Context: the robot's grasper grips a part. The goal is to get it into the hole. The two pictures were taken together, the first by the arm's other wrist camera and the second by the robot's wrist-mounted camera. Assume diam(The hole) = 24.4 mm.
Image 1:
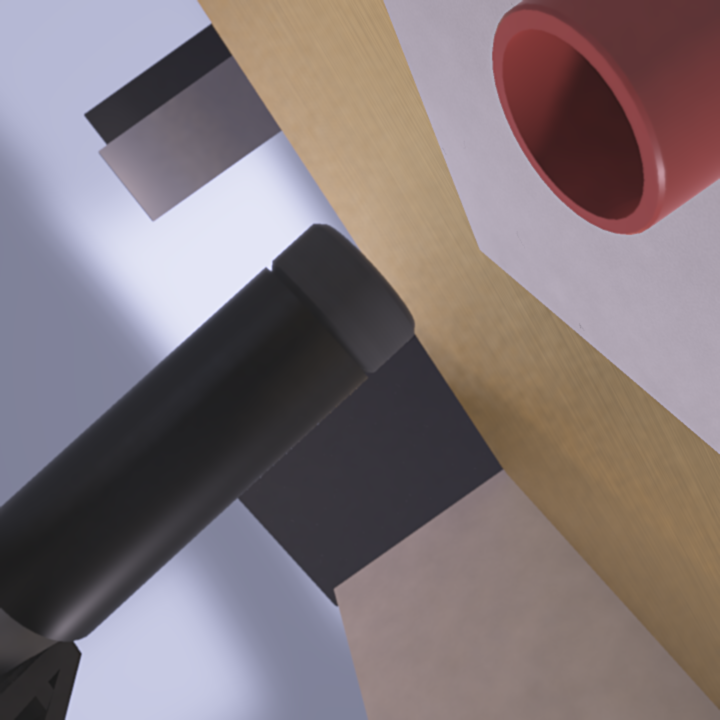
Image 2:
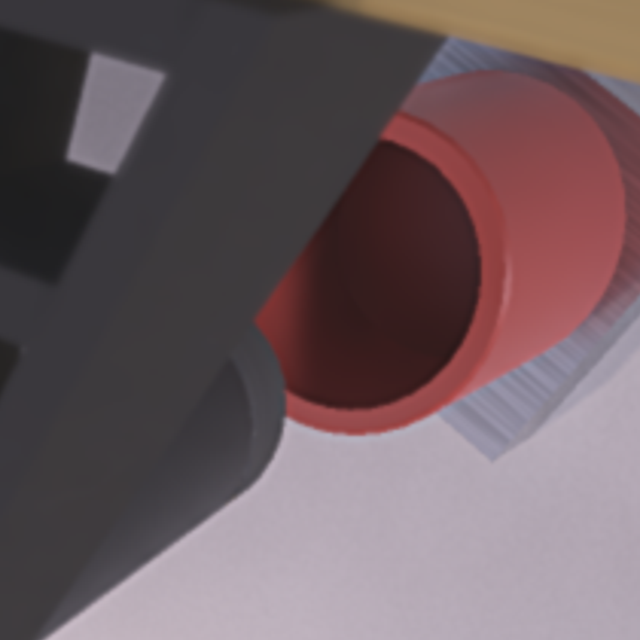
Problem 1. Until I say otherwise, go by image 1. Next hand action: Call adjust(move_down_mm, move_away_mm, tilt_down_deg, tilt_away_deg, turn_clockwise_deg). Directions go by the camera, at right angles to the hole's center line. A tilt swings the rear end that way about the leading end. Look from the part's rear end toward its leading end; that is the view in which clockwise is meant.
adjust(-0.4, -5.3, -7, 3, 0)
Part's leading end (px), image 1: (369, 275)
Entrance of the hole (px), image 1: (567, 131)
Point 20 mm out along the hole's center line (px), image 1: (426, 230)
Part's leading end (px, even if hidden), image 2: (179, 400)
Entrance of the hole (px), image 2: (348, 276)
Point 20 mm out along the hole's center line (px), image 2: (243, 319)
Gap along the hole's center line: 28 mm
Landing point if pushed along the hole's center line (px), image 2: (330, 332)
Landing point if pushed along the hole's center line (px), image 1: (552, 145)
